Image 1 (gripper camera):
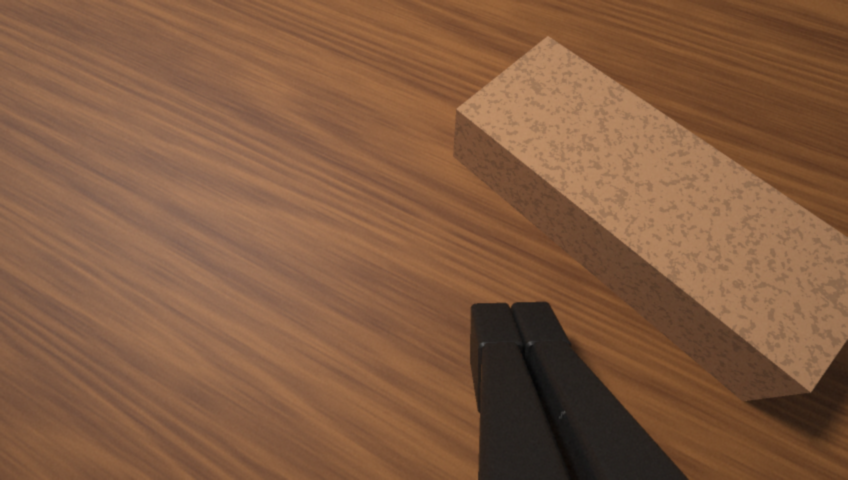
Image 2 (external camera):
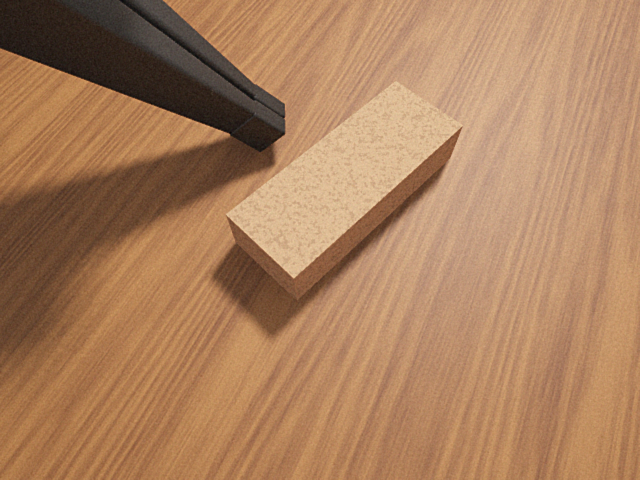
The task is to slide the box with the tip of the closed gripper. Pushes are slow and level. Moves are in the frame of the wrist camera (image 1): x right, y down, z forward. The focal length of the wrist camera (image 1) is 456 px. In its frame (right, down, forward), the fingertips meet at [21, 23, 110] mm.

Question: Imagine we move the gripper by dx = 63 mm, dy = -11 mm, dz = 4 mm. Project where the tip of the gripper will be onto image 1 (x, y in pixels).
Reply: [760, 286]

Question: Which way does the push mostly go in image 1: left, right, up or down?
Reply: right

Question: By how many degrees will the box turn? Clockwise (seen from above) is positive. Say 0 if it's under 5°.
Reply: -31

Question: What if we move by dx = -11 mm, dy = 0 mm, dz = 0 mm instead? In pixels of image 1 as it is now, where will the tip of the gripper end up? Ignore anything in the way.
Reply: [463, 334]
